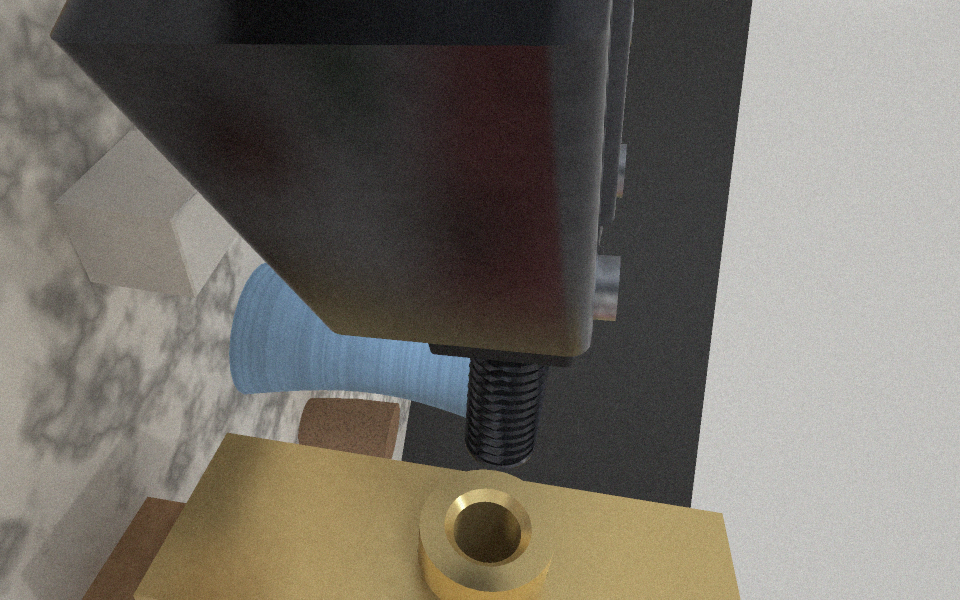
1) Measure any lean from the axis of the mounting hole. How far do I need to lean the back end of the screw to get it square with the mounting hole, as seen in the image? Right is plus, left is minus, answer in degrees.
2°

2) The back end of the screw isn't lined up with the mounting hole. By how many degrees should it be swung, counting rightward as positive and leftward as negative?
+2°
